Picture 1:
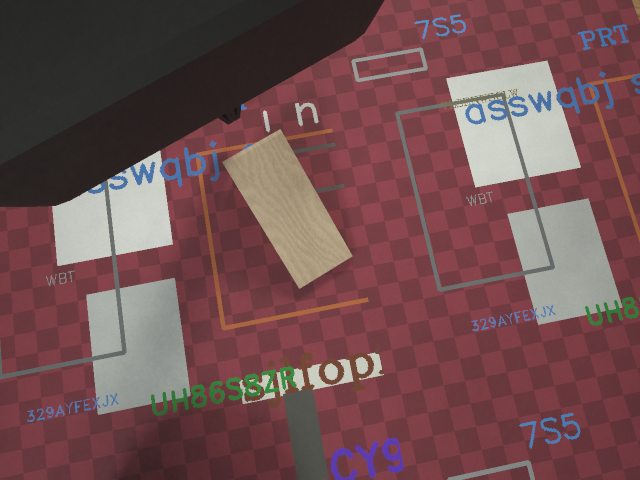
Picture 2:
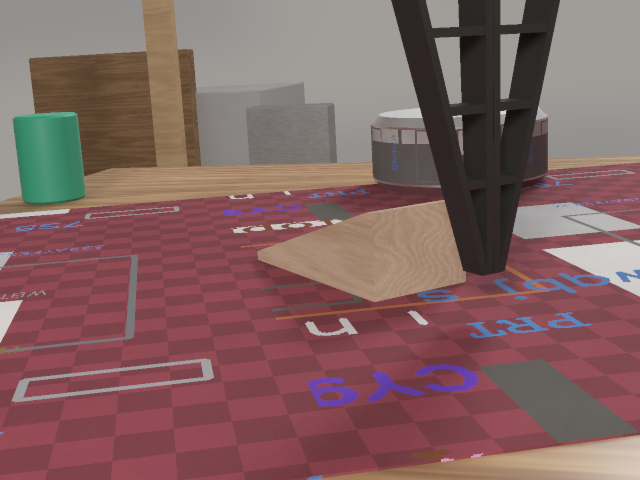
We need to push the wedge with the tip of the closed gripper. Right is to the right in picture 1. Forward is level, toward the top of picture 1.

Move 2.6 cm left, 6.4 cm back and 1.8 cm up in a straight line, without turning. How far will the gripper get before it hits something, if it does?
All the way
